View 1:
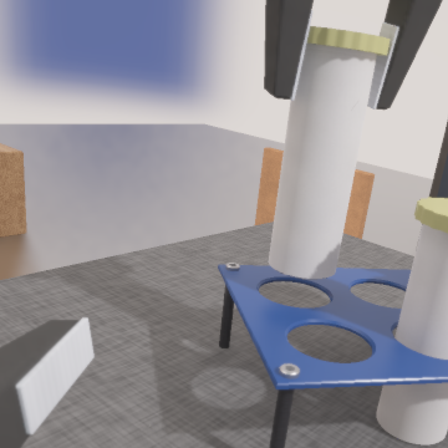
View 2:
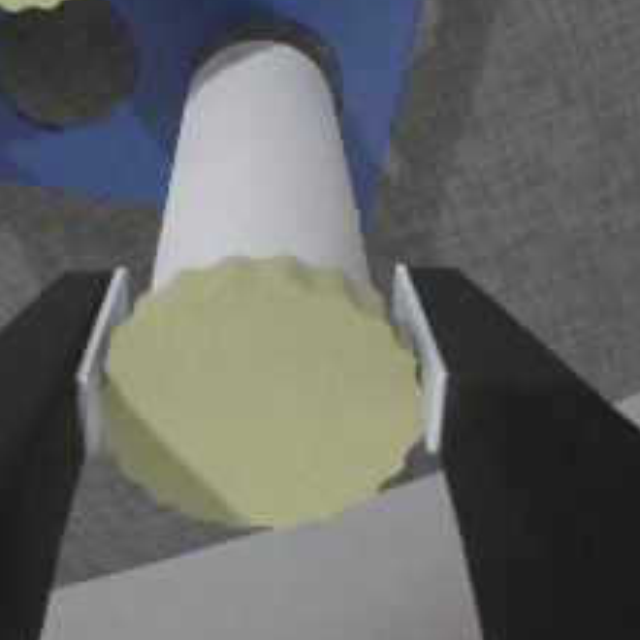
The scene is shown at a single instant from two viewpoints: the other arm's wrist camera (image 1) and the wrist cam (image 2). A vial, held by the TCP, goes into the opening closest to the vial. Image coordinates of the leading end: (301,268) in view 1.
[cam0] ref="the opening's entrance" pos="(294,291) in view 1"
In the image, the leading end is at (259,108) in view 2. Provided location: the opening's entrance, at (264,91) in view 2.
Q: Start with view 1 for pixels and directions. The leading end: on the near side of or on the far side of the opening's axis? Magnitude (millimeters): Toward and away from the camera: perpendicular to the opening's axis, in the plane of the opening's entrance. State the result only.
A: 0.1 mm to the far side

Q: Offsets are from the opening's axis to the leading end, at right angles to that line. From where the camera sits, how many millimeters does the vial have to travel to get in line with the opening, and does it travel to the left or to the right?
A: 1.3 mm, to the left

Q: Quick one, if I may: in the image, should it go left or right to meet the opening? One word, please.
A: left

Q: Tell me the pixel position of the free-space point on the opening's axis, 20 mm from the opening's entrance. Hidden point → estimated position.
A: (302,246)

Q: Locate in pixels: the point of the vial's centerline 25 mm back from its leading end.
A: (311,209)

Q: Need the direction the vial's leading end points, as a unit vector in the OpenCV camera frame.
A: [-0.13, 0.91, 0.39]

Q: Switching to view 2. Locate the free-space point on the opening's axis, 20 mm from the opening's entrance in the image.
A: (266,129)

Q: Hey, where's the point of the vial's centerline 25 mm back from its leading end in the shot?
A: (260,163)

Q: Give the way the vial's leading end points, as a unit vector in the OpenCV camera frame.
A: [0.05, -0.49, 0.87]

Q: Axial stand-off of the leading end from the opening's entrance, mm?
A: 10.7 mm

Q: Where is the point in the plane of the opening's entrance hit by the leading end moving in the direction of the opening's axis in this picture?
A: (259,89)

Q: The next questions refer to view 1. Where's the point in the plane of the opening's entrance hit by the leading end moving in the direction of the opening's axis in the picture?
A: (297,291)

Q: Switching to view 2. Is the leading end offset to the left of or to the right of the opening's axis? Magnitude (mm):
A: 1.1 mm left
